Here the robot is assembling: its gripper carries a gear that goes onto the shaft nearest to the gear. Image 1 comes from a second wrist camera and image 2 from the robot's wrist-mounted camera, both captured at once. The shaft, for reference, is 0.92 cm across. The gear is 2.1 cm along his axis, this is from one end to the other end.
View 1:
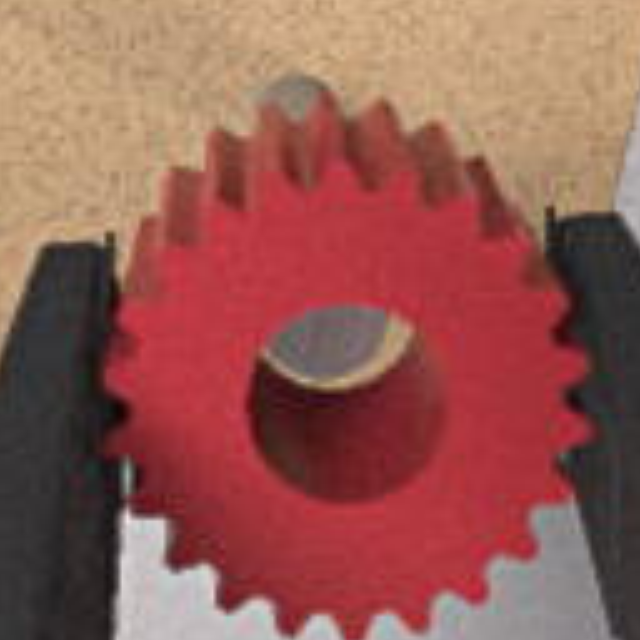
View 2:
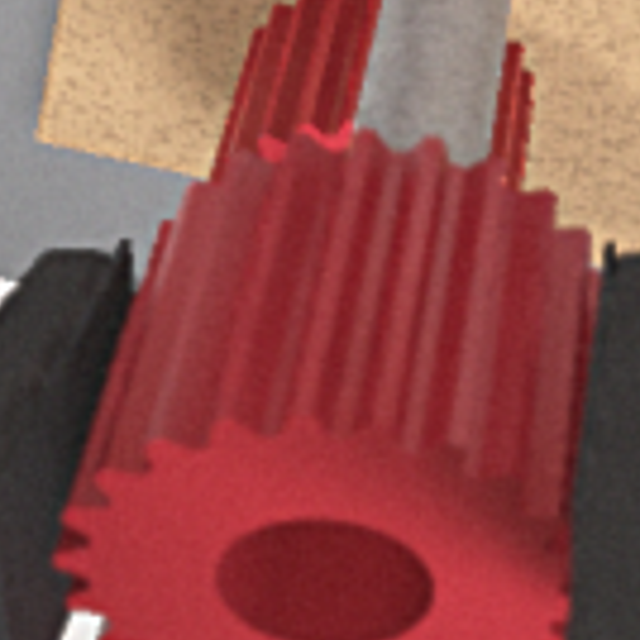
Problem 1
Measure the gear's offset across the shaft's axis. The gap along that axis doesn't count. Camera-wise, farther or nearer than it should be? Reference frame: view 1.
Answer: Nearer
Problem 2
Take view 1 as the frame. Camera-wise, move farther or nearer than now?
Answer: Farther
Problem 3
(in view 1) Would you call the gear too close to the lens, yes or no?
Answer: Yes
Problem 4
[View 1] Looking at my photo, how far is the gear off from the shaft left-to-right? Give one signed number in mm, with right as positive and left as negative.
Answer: +1 mm
